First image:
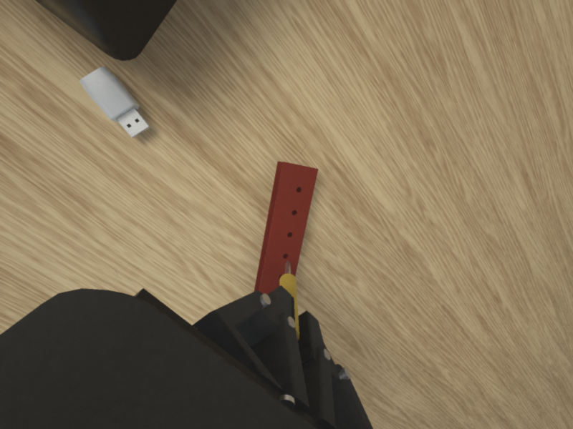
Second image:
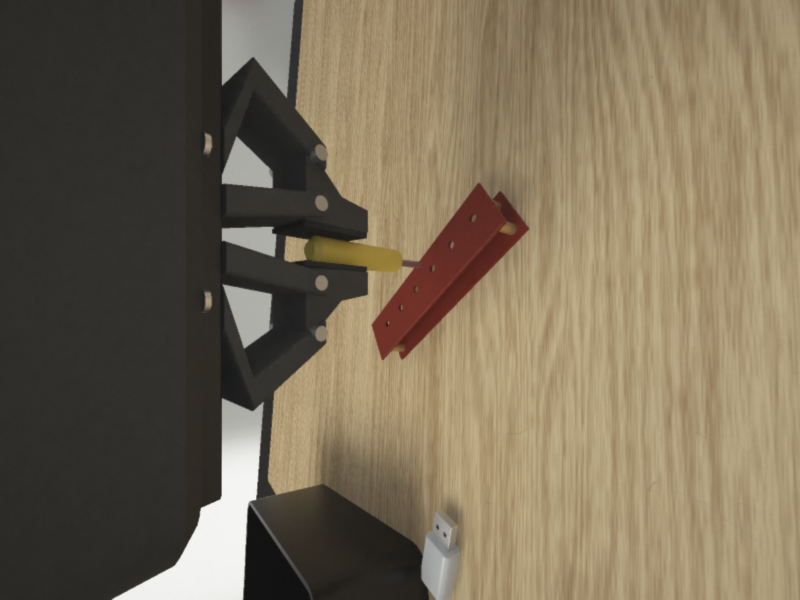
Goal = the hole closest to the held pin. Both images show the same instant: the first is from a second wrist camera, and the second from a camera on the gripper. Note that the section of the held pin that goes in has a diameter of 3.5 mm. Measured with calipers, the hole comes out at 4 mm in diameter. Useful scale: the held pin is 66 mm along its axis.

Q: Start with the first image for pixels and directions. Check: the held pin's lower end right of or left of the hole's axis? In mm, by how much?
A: 0 mm

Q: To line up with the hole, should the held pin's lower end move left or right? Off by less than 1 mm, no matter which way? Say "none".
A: none

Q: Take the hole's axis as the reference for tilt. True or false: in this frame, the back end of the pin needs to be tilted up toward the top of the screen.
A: True

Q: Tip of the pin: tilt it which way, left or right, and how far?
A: 16° to the left
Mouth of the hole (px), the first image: (285, 256)
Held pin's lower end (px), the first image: (287, 260)
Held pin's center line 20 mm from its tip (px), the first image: (287, 277)
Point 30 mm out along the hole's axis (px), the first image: (299, 275)
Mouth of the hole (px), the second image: (432, 268)
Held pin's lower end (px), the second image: (423, 265)
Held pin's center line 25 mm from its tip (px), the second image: (389, 260)
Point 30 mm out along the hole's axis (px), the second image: (380, 259)
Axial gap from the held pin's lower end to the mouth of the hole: 6 mm
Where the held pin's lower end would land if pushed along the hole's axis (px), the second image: (433, 267)
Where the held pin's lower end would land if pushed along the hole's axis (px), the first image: (285, 257)
